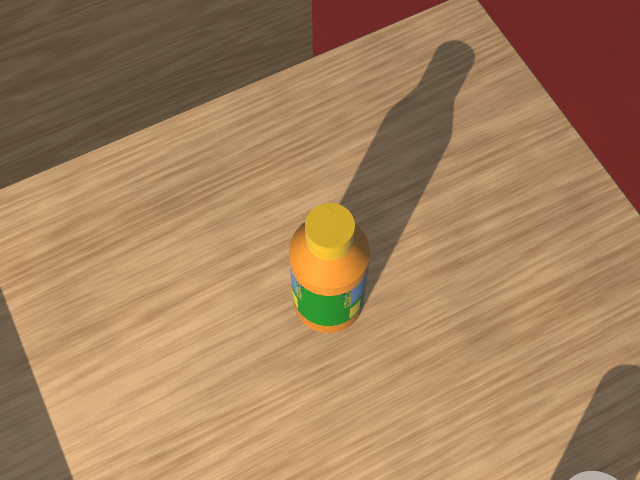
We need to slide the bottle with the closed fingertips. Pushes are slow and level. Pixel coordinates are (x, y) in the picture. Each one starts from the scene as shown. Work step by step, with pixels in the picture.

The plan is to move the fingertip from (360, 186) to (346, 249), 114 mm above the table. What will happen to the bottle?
Center of mass: (328, 271)
The push is 114 mm up, and the edge of the base is 24 mm past the center of mass.
Tipping takes table friction over about 0.2, and most tables have more.
Answer: It starts to tip over.

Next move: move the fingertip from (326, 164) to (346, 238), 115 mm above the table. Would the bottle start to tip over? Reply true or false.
Center of mass: (328, 271)
The push is 115 mm up, and the edge of the base is 24 mm past the center of mass.
Tipping takes table friction over about 0.2, and most tables have more.
Answer: true
